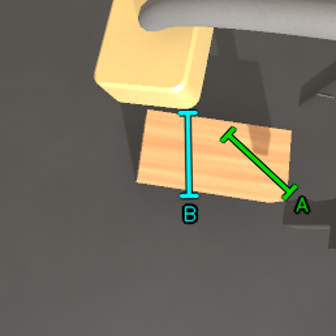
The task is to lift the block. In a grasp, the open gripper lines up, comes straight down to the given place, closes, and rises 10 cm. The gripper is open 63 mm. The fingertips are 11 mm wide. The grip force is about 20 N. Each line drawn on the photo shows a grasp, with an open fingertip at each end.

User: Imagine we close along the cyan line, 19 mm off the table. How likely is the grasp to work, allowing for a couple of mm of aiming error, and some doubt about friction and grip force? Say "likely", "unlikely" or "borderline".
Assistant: likely
